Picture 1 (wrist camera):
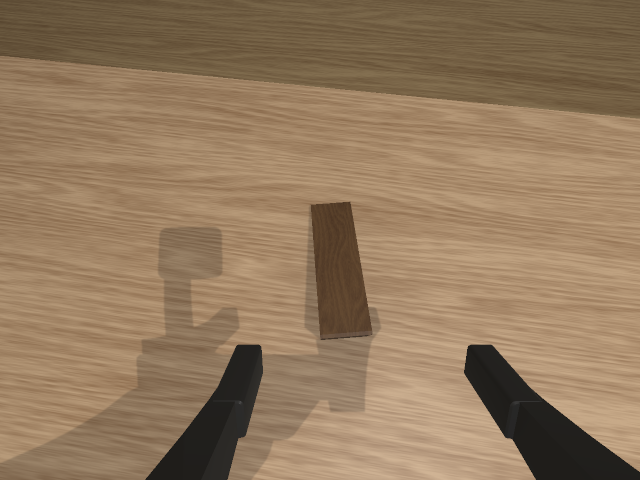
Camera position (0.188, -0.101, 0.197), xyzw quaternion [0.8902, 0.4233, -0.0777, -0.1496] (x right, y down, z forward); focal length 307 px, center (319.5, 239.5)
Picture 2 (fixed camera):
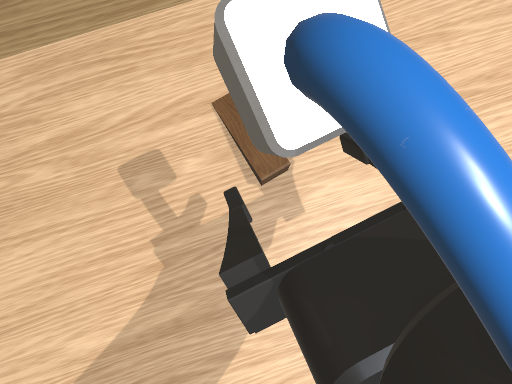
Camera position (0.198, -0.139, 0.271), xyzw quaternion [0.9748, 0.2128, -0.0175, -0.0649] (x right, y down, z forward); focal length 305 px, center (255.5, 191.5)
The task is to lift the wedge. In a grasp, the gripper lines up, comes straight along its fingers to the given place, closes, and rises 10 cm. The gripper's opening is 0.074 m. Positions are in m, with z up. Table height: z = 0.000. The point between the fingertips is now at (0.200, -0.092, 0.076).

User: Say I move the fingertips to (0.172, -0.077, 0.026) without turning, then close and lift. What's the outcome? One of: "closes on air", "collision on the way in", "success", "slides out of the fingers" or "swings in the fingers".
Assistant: slides out of the fingers

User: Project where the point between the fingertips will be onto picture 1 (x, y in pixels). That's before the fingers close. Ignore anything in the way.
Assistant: (337, 295)
